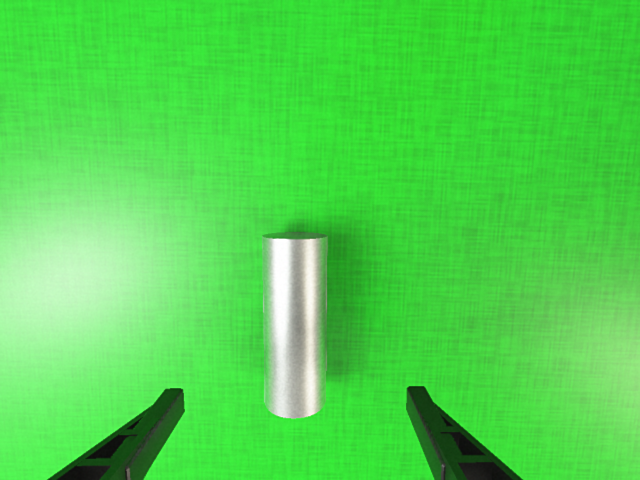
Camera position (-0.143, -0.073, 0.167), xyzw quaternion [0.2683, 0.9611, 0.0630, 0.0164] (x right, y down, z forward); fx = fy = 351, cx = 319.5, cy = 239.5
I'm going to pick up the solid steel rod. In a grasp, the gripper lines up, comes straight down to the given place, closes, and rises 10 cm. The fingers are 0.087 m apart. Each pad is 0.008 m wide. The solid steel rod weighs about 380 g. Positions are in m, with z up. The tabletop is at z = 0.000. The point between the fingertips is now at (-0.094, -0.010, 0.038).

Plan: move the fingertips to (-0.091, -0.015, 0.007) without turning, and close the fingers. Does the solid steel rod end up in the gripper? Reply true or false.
true
